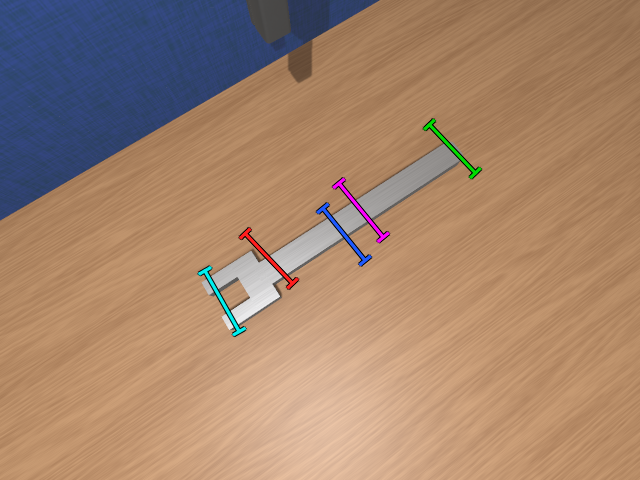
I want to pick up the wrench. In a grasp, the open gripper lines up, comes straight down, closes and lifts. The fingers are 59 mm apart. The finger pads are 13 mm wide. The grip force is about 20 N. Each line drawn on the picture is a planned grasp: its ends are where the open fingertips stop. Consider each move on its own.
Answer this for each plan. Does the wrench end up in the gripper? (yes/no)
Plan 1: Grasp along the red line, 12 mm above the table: no
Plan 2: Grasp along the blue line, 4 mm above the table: yes
